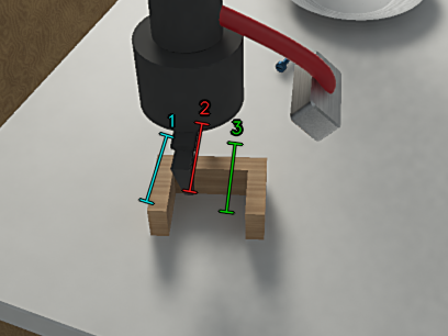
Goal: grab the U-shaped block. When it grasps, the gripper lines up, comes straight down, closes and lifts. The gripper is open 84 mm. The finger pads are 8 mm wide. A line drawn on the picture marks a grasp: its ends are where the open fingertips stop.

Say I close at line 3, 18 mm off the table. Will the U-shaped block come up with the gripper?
Yes
